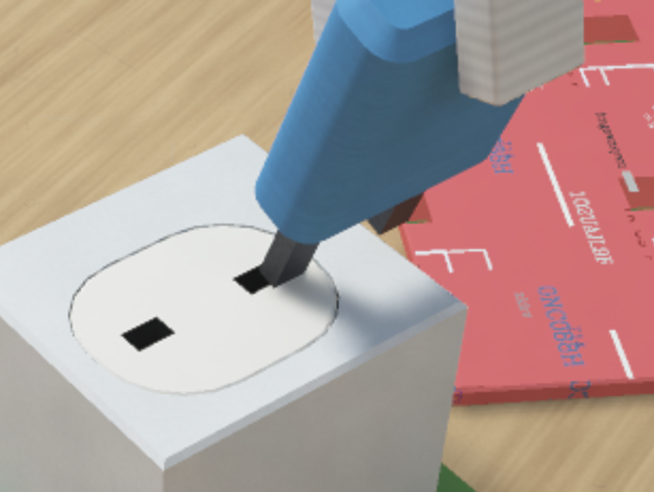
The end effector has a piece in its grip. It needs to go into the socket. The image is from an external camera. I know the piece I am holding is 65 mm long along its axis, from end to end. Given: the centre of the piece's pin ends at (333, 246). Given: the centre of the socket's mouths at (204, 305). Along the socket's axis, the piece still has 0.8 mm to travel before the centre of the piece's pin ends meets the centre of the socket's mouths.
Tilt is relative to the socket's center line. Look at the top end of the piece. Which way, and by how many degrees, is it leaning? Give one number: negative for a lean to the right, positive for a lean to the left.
-13°

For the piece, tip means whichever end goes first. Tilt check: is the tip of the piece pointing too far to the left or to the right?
left

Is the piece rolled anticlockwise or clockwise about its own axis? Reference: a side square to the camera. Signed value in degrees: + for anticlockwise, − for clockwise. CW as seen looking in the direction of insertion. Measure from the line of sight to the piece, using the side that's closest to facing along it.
-30

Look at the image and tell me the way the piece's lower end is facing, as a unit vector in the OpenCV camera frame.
[-0.19, 0.46, 0.87]

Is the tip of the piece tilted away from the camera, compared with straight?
Yes

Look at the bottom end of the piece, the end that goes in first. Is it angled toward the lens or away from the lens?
away

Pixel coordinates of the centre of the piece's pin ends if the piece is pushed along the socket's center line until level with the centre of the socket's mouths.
(333, 250)

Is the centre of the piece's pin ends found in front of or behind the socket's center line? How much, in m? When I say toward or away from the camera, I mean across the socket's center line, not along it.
behind, 0.0154 m

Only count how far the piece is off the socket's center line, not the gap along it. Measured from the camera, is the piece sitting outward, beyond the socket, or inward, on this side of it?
Outward
